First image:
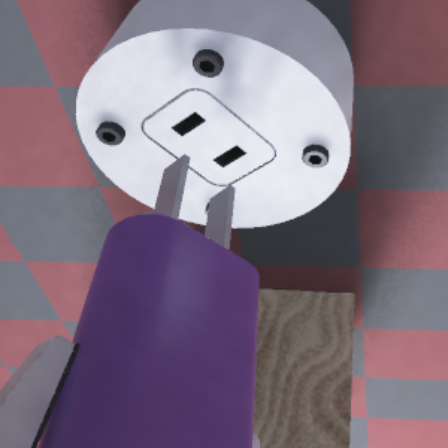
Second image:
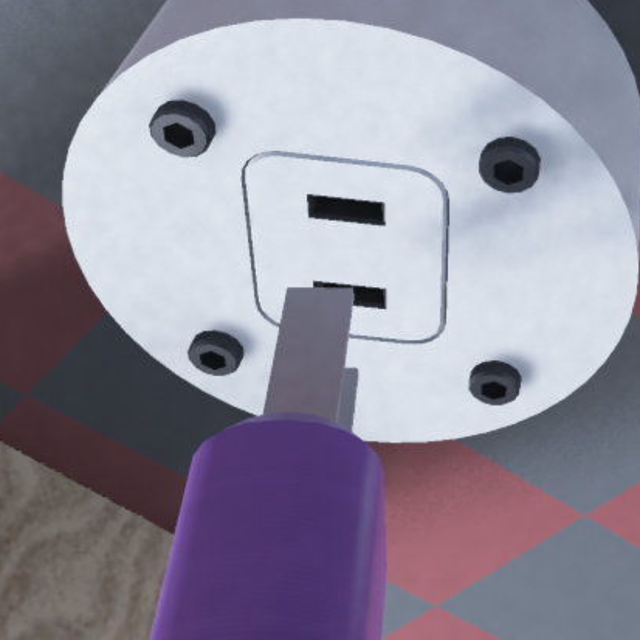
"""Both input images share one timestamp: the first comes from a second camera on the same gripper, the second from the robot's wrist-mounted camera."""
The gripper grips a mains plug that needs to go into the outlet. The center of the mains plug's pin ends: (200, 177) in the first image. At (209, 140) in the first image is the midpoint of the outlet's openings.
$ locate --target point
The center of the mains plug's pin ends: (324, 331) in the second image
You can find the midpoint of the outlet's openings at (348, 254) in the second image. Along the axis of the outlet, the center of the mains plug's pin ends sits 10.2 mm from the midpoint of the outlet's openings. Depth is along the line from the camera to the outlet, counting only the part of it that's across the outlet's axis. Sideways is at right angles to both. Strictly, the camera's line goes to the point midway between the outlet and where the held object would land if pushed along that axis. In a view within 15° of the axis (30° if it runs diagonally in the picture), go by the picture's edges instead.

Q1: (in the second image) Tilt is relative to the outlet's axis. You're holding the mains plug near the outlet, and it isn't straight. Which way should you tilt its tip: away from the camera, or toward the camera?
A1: away
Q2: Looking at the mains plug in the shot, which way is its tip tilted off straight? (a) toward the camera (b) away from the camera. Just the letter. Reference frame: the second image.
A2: a
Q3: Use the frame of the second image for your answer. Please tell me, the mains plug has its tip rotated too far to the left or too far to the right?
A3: Too far to the left.
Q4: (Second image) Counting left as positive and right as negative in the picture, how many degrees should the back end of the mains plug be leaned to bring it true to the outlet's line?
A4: 8°
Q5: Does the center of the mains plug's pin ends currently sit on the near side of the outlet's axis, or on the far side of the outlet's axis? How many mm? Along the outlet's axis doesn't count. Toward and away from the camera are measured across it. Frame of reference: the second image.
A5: far side, 1 mm
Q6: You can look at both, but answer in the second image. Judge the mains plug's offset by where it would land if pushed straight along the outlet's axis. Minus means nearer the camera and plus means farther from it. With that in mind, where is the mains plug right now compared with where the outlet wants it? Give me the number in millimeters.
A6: +1 mm
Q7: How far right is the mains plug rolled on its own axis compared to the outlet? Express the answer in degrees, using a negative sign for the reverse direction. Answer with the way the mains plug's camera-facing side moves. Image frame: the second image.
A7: 0
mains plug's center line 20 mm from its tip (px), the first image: (186, 260)
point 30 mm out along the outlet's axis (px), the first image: (168, 258)
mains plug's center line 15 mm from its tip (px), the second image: (304, 465)
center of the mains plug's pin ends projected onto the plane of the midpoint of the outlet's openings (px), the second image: (348, 259)
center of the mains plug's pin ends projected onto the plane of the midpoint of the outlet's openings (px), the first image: (212, 143)
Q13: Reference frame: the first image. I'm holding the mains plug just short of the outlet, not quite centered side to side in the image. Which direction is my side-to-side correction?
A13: Leftward.
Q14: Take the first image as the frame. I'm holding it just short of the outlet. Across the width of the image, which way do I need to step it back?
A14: To the left.
